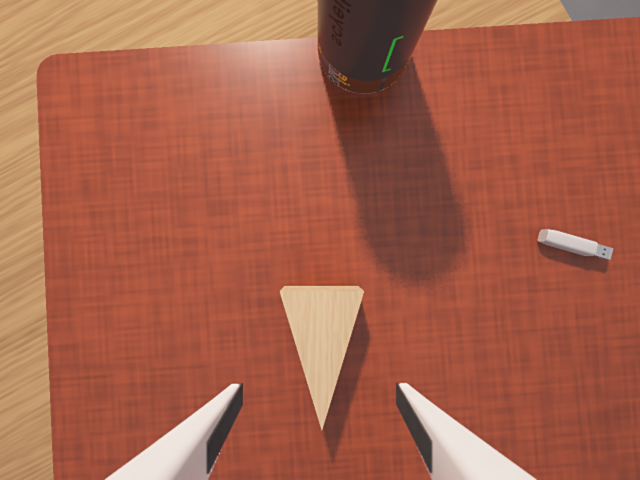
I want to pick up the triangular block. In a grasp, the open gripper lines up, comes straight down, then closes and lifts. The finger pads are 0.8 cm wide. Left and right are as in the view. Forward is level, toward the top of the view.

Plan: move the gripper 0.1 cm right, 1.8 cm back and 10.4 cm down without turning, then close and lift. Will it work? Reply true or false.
true

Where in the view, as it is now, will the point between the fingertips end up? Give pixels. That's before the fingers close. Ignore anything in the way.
(320, 355)

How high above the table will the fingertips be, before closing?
1.3 cm

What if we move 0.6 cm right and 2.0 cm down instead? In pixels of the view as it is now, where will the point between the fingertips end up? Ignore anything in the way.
(334, 373)

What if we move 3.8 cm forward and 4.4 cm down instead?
(319, 278)

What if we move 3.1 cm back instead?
(319, 479)

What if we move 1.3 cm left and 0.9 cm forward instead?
(285, 369)

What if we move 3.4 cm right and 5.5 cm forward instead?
(412, 243)

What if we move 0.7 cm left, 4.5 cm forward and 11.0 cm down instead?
(309, 260)

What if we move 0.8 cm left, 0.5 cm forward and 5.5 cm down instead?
(304, 339)
